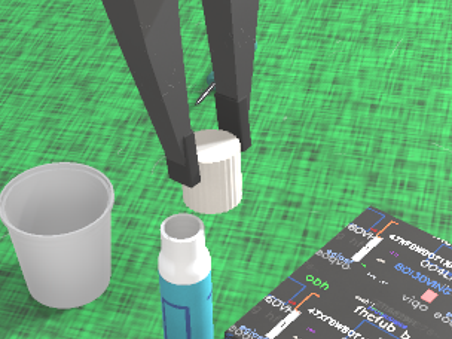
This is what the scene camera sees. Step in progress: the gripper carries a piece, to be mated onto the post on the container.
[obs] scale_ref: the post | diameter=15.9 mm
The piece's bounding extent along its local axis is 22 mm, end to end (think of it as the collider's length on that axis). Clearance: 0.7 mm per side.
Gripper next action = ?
Tilt the piece's upper end 3 deg nearer to the camera, pivoting on its leading end. Shift the piece 11.5 mm to the left and 10.8 mm nearer to the camera. Then slide it straight on.
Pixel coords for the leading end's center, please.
[212, 196]
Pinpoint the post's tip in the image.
[182, 227]
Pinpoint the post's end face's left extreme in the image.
[160, 228]
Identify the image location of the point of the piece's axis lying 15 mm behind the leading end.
[210, 162]
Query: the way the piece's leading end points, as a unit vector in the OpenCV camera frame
[0.10, 0.79, 0.60]
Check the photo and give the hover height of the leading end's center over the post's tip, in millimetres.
4.7 mm
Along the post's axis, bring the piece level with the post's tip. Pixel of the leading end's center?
[212, 206]
